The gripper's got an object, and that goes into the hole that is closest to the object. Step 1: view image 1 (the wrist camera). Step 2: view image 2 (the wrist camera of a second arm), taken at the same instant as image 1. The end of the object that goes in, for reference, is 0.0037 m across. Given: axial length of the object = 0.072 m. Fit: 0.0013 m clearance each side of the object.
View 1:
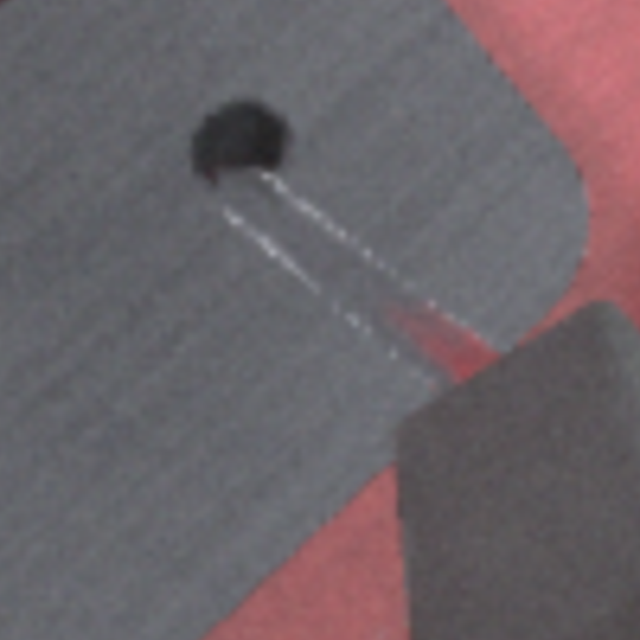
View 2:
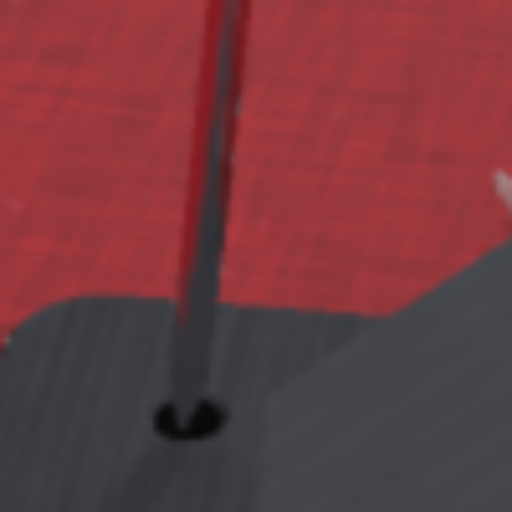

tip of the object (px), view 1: [218, 172]
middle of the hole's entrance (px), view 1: [242, 151]
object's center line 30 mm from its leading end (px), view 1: [407, 323]
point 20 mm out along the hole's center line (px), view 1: [328, 238]
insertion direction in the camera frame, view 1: [-0.34, -0.18, 0.92]
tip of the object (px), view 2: [182, 428]
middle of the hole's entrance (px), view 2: [188, 415]
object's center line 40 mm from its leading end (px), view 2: [225, 40]
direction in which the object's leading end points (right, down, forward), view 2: [-0.14, 0.88, 0.46]
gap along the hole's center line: 0 mm
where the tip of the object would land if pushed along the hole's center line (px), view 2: [182, 430]
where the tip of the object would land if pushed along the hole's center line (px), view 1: [217, 171]
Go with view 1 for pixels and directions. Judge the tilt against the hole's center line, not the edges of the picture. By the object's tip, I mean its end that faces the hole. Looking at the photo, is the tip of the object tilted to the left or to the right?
To the left.
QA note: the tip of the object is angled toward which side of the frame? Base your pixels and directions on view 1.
Left
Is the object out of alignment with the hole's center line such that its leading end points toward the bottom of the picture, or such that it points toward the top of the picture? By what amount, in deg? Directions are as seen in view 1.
up, 2 deg
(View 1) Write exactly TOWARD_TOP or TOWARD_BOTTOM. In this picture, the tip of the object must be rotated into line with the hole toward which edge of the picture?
TOWARD_BOTTOM
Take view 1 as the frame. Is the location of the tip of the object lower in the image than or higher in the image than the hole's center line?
lower
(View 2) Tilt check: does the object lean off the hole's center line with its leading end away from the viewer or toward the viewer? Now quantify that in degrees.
toward, 3 deg
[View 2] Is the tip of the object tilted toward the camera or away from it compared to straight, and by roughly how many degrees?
Toward the camera, 3°
